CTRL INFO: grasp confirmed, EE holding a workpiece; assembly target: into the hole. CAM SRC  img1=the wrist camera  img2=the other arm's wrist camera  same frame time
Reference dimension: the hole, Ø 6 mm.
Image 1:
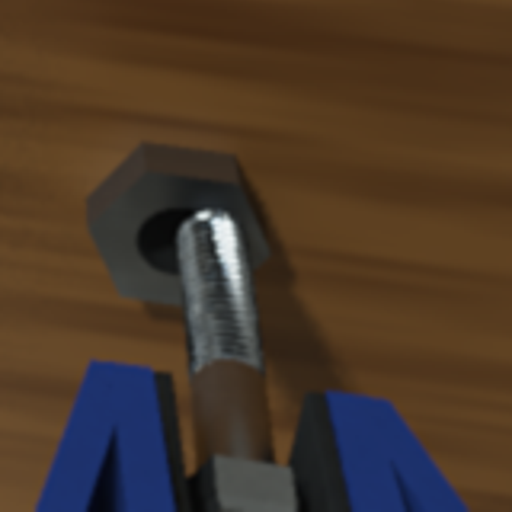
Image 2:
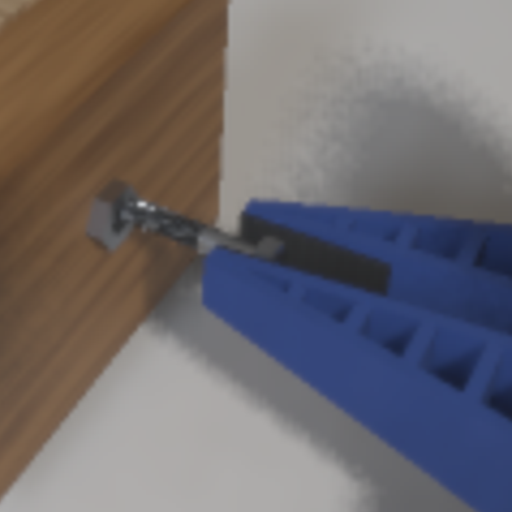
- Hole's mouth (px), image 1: [179, 241]
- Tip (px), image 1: [213, 238]
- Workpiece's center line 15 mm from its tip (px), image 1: [227, 383]
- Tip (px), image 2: [128, 208]
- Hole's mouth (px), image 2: [121, 218]
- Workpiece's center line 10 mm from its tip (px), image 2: [177, 227]
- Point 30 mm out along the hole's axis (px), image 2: [274, 276]
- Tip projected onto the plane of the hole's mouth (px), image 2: [127, 207]
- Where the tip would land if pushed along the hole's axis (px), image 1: [212, 236]
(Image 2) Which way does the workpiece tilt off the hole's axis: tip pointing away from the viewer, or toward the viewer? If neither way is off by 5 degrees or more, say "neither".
neither
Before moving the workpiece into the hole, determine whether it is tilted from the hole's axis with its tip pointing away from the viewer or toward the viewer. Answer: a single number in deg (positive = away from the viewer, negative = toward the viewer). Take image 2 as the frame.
1
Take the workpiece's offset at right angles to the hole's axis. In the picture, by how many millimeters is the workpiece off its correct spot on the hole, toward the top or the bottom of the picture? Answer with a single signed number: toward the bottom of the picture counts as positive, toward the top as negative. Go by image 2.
-2 mm
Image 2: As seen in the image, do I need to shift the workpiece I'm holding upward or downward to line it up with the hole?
downward
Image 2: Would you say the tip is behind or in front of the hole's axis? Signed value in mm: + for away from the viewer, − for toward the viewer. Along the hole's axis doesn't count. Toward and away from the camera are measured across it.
1
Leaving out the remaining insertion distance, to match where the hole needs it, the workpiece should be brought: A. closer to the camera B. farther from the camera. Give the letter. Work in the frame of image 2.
A
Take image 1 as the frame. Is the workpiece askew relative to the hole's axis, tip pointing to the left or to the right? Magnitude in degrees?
2 degrees right
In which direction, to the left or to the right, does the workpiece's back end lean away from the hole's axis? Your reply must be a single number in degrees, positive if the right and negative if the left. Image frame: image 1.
-2
